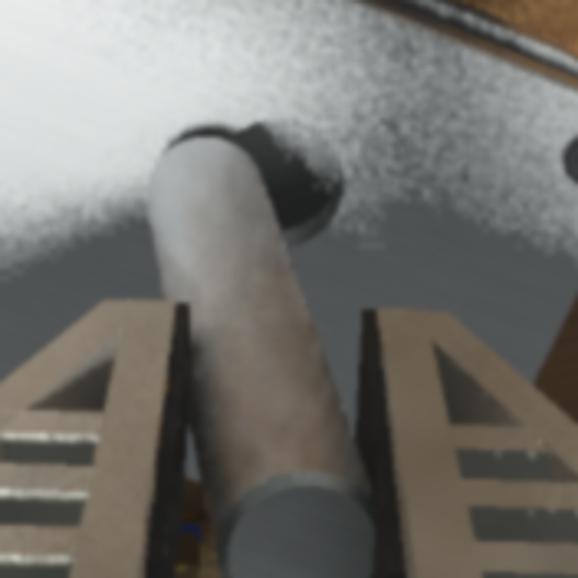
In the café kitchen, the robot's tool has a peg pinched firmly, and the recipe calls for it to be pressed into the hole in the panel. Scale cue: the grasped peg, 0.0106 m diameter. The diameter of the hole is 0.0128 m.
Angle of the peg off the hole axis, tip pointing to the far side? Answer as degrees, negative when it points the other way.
-1

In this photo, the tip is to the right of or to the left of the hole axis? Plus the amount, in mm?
6.7 mm left

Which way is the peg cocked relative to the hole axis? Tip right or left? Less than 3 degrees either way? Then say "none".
left

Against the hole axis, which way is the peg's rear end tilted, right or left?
right

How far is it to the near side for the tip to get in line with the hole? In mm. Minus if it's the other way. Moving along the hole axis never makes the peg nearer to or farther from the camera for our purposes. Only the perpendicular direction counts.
-2.8

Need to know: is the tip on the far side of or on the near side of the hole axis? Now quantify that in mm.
2.8 mm to the near side
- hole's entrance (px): [276, 185]
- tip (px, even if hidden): [204, 192]
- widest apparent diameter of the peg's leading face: 102 px
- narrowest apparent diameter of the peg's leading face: 97 px
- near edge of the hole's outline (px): [269, 119]
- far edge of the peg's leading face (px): [209, 240]
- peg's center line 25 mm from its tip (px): [231, 291]
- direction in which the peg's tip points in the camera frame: [-0.12, -0.44, 0.89]
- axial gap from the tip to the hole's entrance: 8.1 mm
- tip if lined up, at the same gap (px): [280, 212]
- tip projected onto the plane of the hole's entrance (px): [202, 164]
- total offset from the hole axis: 7.2 mm
